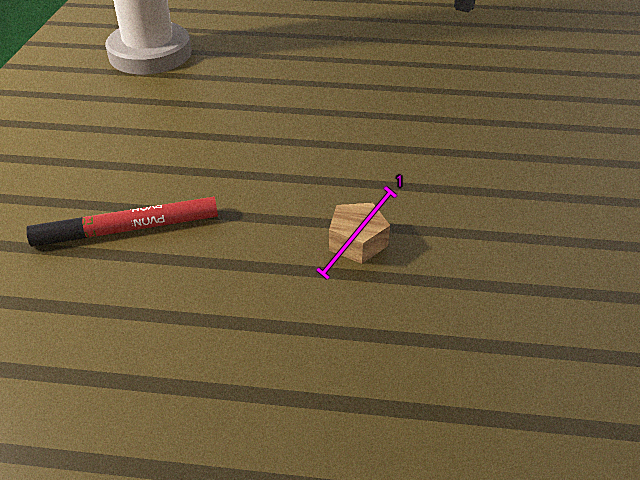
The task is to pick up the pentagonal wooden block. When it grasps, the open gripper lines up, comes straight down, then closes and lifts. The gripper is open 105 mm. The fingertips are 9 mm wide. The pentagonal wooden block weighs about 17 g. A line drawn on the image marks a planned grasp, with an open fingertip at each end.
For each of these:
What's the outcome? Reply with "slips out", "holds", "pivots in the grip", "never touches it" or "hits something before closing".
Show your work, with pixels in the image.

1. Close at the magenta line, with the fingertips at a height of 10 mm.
Open fingertips: (322, 273) and (390, 191)
Way in: clear.
The fingers overlap it by 11 mm from their tips.
Width at the pads: 42 mm
Once gripped, the pads press on it head-on.
Weight: about 17 g
Center of mass: (357, 231), 2 mm horizontally from the middle of where it's gripped
The pads can hold that.
Answer: holds
